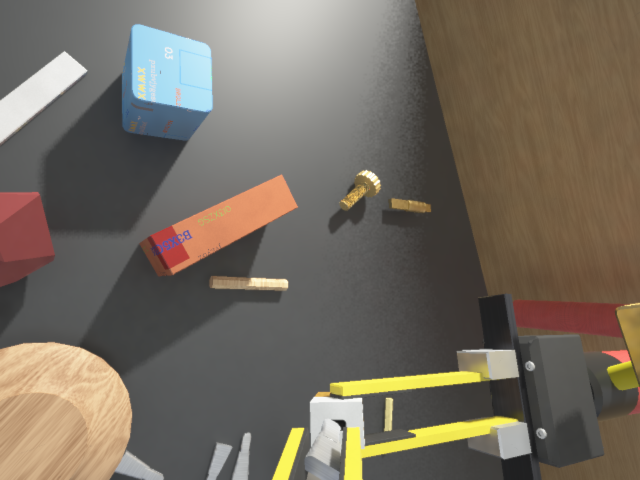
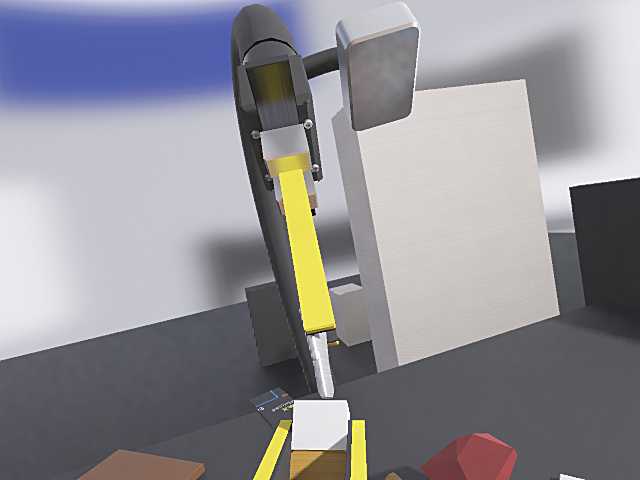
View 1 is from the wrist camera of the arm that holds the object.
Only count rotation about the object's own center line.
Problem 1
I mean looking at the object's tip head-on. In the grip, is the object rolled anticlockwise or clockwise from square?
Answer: anticlockwise
